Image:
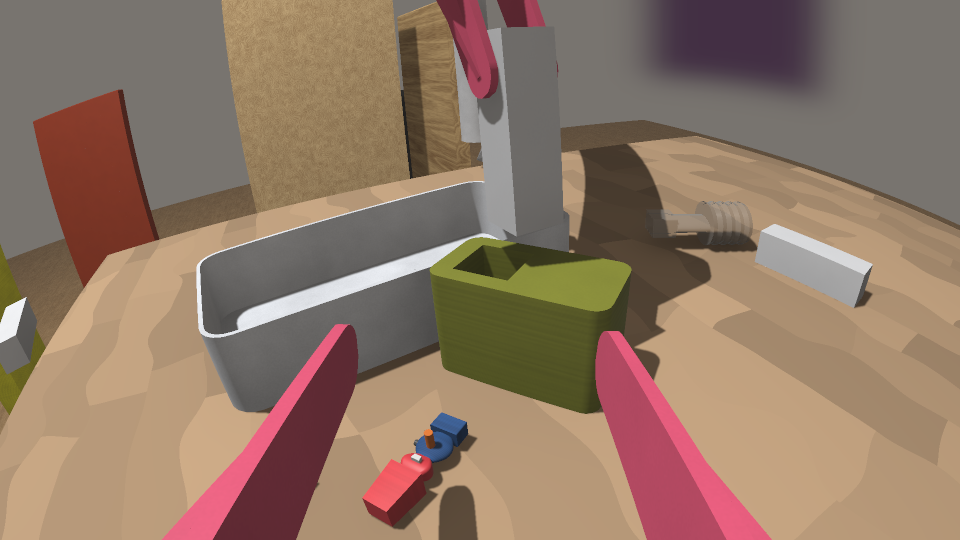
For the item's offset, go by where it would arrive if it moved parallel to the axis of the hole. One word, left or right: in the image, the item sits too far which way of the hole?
right
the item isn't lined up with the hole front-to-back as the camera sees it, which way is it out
back, away from the camera
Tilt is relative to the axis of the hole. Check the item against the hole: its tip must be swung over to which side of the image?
Left
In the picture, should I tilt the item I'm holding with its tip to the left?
Yes
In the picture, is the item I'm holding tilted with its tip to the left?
No
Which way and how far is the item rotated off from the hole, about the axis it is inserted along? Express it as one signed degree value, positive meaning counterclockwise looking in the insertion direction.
-32°
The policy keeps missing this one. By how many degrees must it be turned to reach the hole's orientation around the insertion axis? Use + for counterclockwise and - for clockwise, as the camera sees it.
32°
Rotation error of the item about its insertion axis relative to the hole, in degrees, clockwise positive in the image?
+32
